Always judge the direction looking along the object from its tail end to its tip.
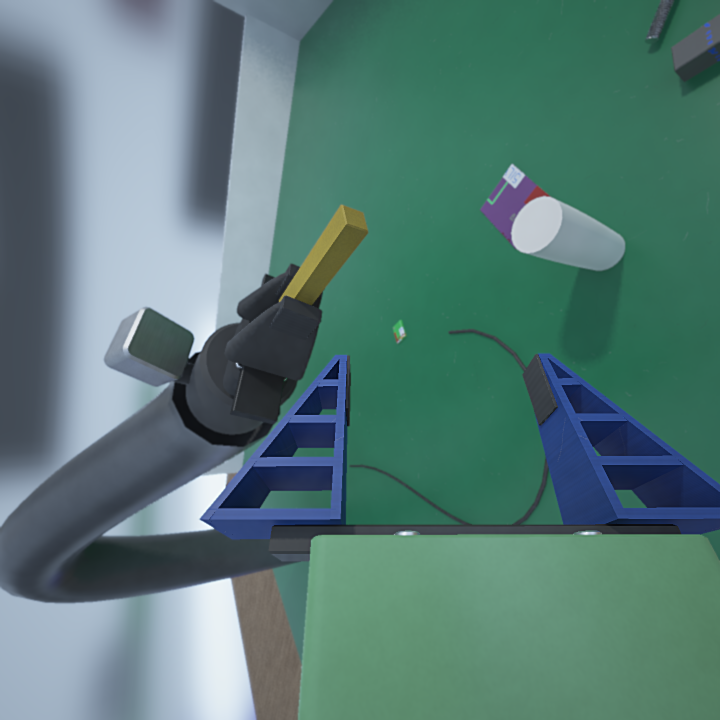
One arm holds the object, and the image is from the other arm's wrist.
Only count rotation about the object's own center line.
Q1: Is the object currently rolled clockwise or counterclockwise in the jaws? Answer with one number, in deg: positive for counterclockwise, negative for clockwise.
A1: -15
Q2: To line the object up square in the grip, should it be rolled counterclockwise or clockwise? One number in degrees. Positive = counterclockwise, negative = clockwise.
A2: 15
